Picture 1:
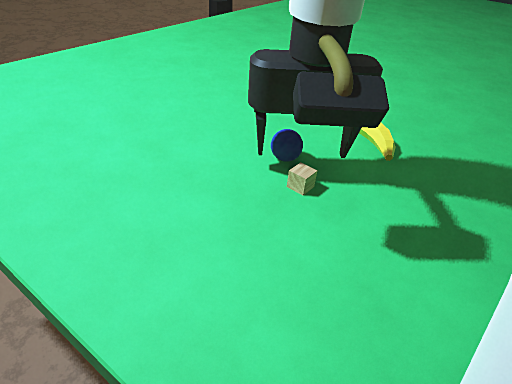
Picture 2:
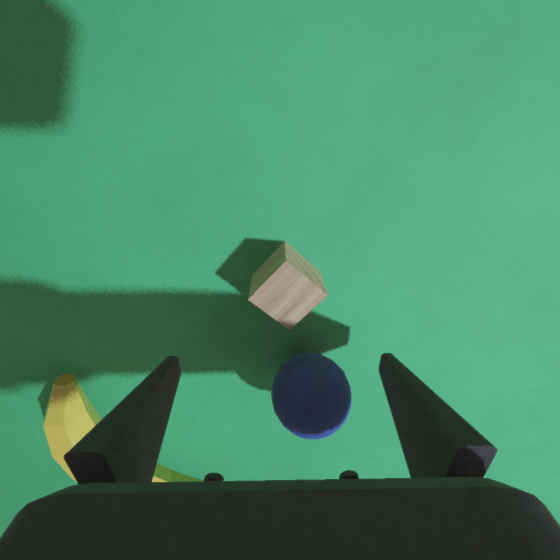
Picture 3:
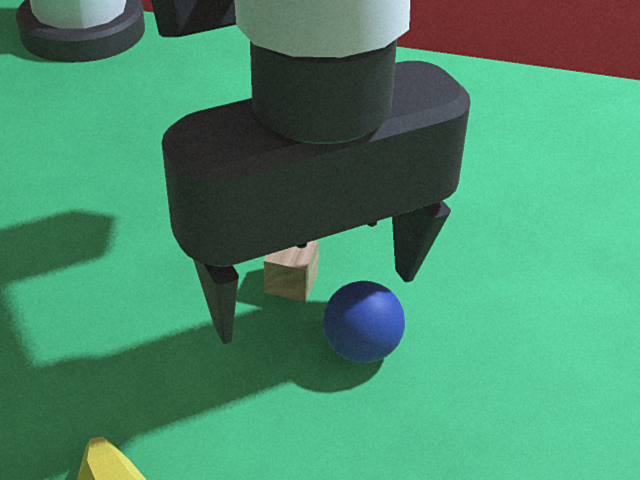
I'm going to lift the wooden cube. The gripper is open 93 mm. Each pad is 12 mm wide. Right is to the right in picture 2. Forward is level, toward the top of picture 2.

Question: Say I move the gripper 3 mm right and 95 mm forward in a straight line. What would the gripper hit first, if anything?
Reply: Nothing
